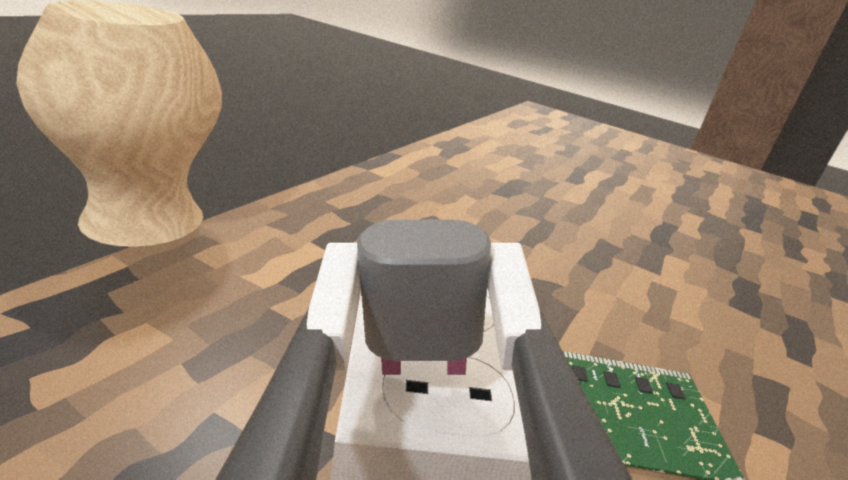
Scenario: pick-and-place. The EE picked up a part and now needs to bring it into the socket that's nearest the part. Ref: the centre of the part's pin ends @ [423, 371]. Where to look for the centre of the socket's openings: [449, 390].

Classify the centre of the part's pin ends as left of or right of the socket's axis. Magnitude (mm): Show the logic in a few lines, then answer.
Bottom at [423, 371], socket at [449, 390]
Gap along the axis ≈ 4.3 mm
Pushed straight in, it lands at [422, 380]
Its miss has a component of 28.5 px left
Scale that way ≈ 2.92 px/mm
Offset = 28.5 / 2.92 = 9.8 mm
Answer: Left, 9.8 mm
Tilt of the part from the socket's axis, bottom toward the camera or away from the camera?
Away
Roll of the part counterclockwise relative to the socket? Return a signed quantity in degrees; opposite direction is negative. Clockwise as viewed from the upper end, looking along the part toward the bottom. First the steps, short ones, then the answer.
Across its bottom, its midline runs from [382, 371] to [465, 371]
Matched to the socket, that would run from [382, 371] to [465, 371]
So it's rolled about 0°
Answer: 0
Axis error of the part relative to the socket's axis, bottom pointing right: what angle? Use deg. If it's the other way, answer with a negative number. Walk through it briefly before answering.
Bottom at [423, 371]
50 mm back along its center line: [423, 249]
If it were straight, that would be at [450, 246]
The difference has a component of 24.9 px left
At about 3.43 px/mm, that's 24.9 / 3.43 = 7.3 mm
Its upper end leans asin(7.3 / 50) = 8° that way, so its bottom points right
Answer: 8
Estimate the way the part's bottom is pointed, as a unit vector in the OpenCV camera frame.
[0.00, 0.84, 0.54]
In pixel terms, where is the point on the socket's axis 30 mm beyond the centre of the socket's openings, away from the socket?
[466, 322]
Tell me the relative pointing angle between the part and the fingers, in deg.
90°
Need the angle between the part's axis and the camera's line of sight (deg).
43°
